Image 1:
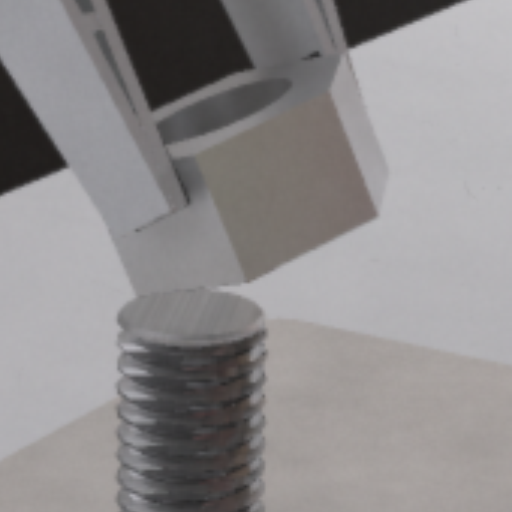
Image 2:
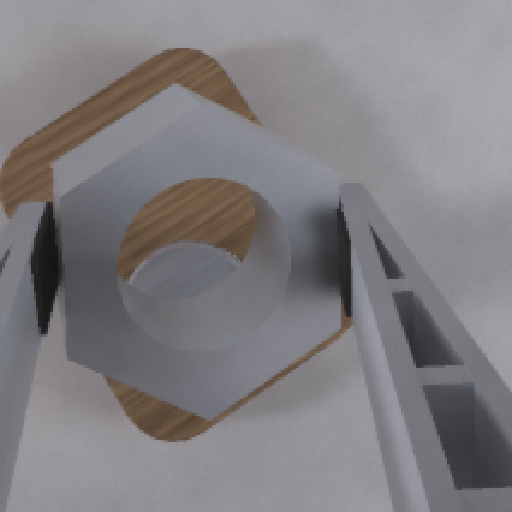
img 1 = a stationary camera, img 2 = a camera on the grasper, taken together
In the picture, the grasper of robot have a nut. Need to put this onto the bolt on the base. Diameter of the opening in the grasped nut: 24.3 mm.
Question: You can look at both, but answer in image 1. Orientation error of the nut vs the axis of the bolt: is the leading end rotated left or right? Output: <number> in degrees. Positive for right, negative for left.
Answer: 22
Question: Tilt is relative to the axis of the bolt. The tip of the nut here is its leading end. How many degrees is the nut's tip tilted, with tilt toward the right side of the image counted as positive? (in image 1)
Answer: 22°
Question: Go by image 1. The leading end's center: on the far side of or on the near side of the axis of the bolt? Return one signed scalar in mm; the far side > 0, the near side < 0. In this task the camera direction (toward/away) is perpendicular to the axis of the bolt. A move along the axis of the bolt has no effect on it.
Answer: -9
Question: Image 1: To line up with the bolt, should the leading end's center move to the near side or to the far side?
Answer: Far side
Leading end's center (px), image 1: (266, 234)
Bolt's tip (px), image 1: (192, 311)
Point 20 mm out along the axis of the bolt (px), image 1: (192, 189)
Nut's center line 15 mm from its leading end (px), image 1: (229, 144)
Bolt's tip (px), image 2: (189, 312)
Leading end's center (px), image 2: (179, 223)
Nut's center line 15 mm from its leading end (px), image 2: (197, 252)
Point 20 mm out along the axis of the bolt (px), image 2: (183, 319)
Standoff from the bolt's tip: 16 mm
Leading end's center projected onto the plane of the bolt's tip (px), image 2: (184, 226)
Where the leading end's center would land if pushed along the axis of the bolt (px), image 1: (264, 331)
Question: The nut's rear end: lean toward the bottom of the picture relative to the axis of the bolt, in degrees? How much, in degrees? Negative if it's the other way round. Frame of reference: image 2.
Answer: 18
